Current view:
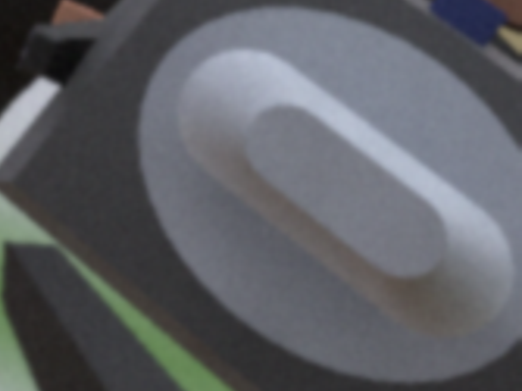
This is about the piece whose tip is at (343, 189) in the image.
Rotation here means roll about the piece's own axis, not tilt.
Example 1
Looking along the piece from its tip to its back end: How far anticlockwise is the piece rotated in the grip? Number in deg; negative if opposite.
-15
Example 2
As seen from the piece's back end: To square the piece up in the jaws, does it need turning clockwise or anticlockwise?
clockwise
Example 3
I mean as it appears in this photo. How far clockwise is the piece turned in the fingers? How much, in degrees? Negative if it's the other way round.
+15
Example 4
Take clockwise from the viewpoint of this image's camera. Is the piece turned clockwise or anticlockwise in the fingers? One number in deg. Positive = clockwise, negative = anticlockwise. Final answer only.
+15
